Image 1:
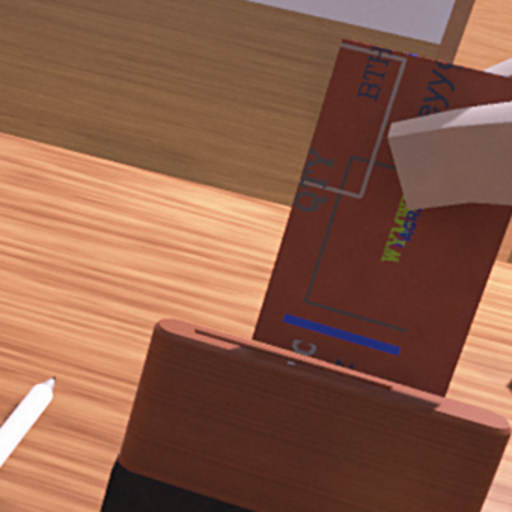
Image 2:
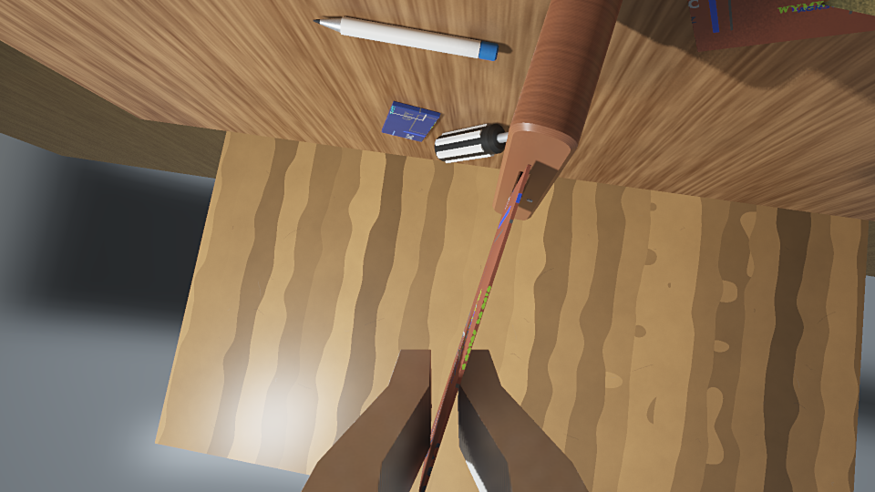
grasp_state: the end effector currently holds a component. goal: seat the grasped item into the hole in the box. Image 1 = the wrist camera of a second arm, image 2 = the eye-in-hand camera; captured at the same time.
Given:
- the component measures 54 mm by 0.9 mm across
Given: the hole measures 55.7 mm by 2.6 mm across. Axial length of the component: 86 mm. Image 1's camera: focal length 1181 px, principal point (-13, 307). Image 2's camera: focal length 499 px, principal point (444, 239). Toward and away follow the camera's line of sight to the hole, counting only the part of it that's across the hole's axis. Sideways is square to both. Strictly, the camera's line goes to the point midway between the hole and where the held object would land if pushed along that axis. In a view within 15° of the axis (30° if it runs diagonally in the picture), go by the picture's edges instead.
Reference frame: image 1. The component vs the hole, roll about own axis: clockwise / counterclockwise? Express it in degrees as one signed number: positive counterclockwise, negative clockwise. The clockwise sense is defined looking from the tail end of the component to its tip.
-2
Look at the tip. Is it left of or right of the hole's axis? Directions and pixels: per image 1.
Right
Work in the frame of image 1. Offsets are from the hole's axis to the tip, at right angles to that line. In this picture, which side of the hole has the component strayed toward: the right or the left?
It has strayed toward the right.
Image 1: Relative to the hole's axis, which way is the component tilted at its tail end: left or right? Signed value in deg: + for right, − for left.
0
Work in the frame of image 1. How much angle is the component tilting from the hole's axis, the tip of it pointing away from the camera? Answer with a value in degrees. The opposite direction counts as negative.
0
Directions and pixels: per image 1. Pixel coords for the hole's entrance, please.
(291, 359)
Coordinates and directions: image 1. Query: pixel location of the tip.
(346, 368)
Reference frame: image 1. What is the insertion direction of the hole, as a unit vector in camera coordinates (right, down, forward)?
[-0.20, 0.92, 0.33]
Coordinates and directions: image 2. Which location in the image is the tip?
(515, 188)
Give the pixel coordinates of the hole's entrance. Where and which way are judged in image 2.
(516, 195)
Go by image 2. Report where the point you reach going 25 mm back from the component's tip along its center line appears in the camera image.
(490, 266)
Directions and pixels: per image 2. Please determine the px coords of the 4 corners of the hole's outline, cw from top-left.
(521, 171), (530, 174), (512, 212), (506, 210)
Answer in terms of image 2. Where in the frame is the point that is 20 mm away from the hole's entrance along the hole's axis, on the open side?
(498, 252)
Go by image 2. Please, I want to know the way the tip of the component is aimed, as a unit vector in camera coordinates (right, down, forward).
[0.32, -0.94, 0.11]
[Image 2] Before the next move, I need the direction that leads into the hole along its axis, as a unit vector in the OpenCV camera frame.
[0.31, -0.94, 0.12]
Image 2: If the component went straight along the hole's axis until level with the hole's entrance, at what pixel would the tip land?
(517, 183)
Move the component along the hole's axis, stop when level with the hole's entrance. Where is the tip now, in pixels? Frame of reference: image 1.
(344, 373)
